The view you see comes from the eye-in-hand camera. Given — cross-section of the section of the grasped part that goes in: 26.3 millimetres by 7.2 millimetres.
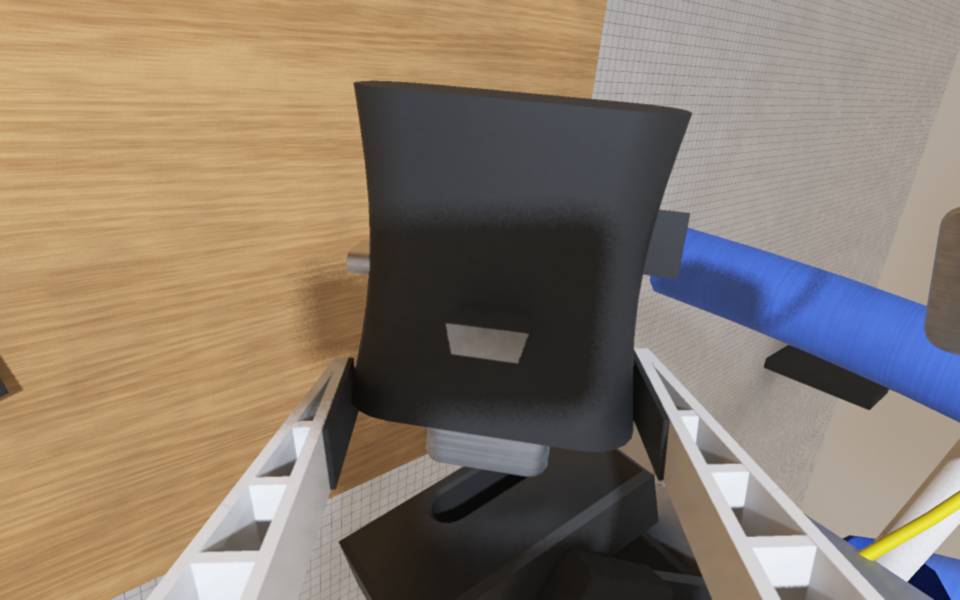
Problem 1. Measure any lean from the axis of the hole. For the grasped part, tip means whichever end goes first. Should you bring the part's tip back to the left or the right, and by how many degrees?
The right, 17°
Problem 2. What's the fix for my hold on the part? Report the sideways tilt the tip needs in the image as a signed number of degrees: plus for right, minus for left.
17°
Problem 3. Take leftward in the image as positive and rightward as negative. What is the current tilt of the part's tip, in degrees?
17°
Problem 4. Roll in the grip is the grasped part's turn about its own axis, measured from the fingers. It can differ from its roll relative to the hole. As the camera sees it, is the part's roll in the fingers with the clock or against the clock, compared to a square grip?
with the clock
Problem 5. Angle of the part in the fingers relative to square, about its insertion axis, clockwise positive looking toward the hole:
+10°
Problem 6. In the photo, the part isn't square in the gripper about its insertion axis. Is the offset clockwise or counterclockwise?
Clockwise
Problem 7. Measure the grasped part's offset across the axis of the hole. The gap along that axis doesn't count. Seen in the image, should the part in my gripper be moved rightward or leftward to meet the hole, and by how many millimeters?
Leftward, 1 mm
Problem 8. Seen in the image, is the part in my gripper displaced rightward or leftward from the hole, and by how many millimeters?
Rightward, 1 mm
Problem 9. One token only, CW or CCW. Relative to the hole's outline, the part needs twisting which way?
CCW
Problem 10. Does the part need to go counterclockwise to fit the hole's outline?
Yes
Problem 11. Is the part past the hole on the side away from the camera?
No
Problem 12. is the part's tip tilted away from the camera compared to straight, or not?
no
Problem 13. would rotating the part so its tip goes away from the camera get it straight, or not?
yes
